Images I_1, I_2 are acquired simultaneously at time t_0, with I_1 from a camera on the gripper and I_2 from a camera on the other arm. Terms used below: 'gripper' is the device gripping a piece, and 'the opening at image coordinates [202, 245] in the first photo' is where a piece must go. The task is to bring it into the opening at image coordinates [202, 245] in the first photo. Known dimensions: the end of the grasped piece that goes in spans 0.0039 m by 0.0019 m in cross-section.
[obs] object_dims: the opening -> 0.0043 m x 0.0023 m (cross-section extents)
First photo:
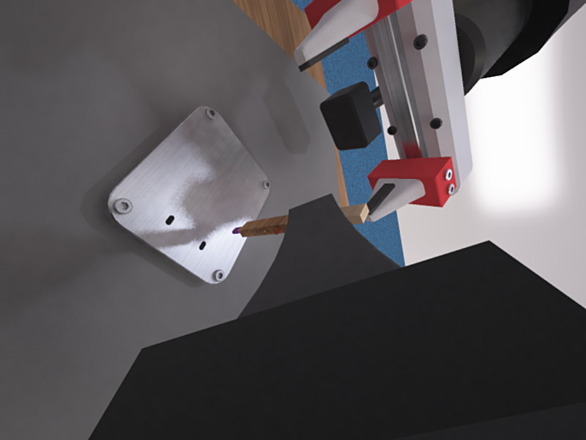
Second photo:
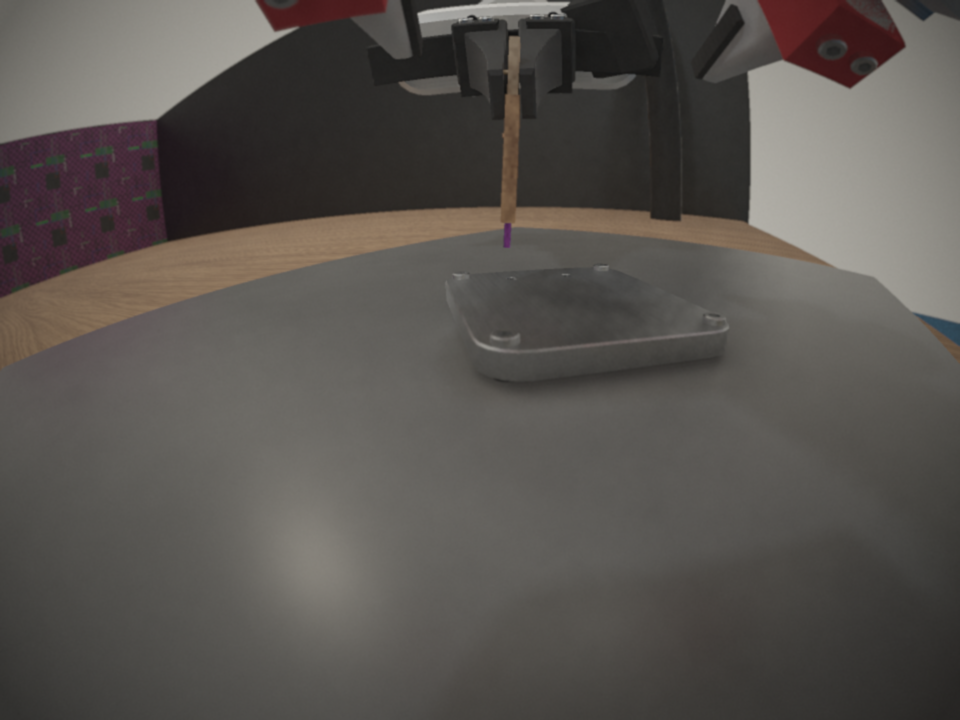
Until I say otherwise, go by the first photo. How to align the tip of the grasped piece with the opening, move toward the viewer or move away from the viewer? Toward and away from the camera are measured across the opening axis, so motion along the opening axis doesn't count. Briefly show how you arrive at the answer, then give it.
The first photo: tip at (235, 230), opening at (202, 245)
The second photo: tip at (506, 247), opening at (511, 278)
Let g be the gap along the axis, d the offset away from the first photo's camera, and s the offset downward in the first photo
s ≈ -5.6 mm
In the first photo it looks 13.6 mm out along the axis: 0.56 g + 0.83 d + 0.04 s = 13.6
In the second photo it looks 8.8 mm out along the axis: 0.98 g - 0.16 d + 0.13 s = 8.8
Solving: g = 11.2 mm, d = 9.1 mm
=> Toward
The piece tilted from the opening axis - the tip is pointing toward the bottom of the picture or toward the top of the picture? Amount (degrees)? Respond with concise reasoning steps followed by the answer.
Tip at (235, 230)
50 mm back along its center line: (331, 217)
If it were straight, that would be at (338, 221)
The difference has a component of 3.8 px toward the top of the picture
At about 3.12 px/mm, that's 3.8 / 3.12 = 1.2 mm
Its back end leans asin(1.2 / 50) = 1° that way, so its tip points toward the bottom of the picture
=> 1° down
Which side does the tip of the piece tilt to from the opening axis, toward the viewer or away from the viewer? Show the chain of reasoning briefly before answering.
If it were straight, the piece would be seen about 42° from end-on
It's seen about 36° from end-on
Its back end leans 42 - 36 = 6° toward the viewer, so its tip points away from the viewer
=> Away
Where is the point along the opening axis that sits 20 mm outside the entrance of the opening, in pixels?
(233, 244)
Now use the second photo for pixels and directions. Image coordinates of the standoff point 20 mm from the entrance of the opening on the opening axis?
(509, 214)
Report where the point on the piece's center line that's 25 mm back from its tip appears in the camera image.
(510, 158)
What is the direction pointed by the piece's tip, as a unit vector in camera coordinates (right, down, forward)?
[-0.04, 0.94, 0.34]
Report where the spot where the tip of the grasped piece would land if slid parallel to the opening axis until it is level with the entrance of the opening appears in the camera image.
(507, 286)
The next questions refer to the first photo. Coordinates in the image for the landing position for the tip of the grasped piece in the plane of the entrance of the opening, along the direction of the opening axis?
(218, 232)
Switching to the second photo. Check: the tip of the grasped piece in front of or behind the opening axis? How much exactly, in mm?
10.5 mm in front
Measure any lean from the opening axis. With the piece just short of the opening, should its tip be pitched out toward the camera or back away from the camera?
Back away from the camera
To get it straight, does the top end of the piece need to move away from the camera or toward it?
Toward
